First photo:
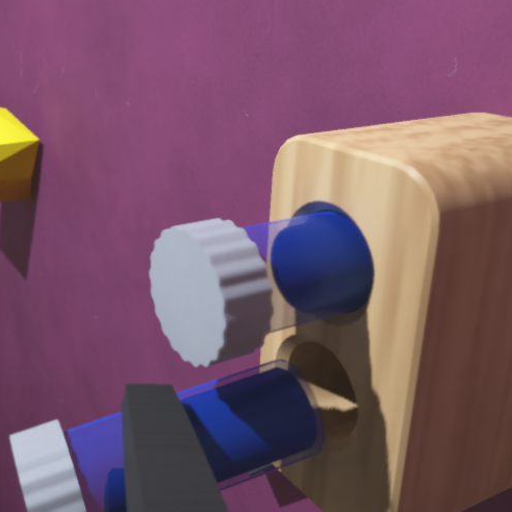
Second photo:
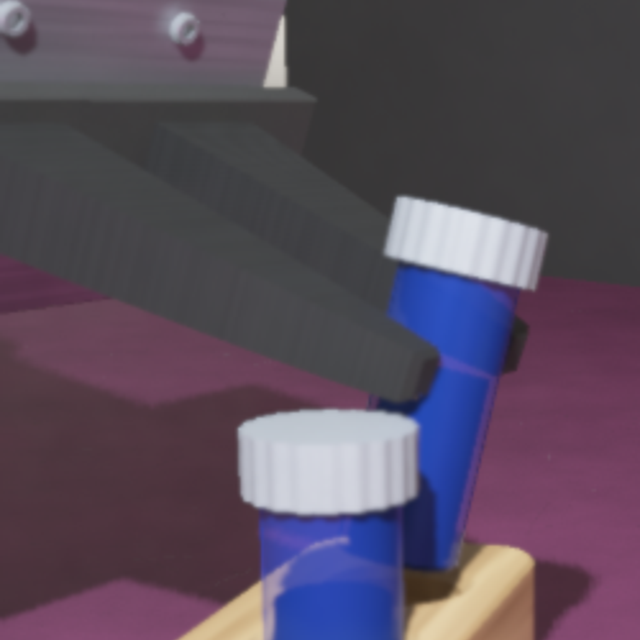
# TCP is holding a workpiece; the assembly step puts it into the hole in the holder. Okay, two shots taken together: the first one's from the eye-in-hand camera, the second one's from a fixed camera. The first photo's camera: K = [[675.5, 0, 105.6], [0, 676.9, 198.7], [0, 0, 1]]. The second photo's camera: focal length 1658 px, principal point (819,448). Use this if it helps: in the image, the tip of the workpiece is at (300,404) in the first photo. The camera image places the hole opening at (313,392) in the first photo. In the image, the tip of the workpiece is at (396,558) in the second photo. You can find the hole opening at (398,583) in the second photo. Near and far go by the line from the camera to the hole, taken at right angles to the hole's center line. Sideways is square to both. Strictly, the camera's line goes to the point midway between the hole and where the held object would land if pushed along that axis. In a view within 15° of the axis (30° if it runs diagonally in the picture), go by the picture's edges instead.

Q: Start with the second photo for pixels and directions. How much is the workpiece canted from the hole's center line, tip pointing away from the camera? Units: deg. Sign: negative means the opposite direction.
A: -7

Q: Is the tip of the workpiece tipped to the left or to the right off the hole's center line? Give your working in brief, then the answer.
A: Tip at (396,558)
50 mm back along its center line: (472,221)
If it were straight, that would be at (391,211)
The difference has a component of 81.6 px to the right
At about 7.28 px/mm, that's 81.6 / 7.28 = 11.2 mm
Its tail end leans asin(11.2 / 50) = 13° that way, so its tip points to the left
Answer: Left

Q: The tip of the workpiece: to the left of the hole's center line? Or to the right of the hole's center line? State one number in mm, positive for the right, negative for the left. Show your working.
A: Tip at (396,558), hole at (398,583)
Gap along the axis ≈ 3.5 mm
Pushed straight in, it lands at (396,581)
Its miss has a component of 2.1 px to the left
Scale that way ≈ 7.11 px/mm
Offset = 2.1 / 7.11 = 0.3 mm
Answer: -0.3

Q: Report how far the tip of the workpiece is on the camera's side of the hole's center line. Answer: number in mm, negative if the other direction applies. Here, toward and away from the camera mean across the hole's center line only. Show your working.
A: The second photo: tip at (396,558), hole at (398,583)
The first photo: tip at (300,404), hole at (313,392)
Let g be the gap along the axis, d the offset away from the second photo's camera, and s the offset to the right in the second photo
s ≈ -0.3 mm
In the second photo it looks 3.7 mm out along the axis: 0.95 g + 0.3 d = 3.7
In the first photo it looks 1.2 mm across the axis (down is positive): 0.92 d - 0.39 s = 1.2
Solving: g = 3.5 mm, d = 1.2 mm
Answer: -1.2
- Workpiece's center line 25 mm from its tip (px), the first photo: (171,450)
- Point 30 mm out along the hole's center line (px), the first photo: (172,439)
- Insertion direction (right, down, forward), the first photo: [0.90, -0.14, 0.41]
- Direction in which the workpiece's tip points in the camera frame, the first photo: [0.95, -0.26, 0.20]
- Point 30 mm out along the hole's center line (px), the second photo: (396,379)
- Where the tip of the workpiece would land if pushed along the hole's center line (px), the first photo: (315,399)

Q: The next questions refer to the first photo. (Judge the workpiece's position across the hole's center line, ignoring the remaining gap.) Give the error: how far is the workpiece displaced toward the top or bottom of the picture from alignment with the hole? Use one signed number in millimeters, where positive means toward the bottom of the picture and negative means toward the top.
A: +1.2 mm

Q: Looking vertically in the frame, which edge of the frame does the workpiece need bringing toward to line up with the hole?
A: The top edge
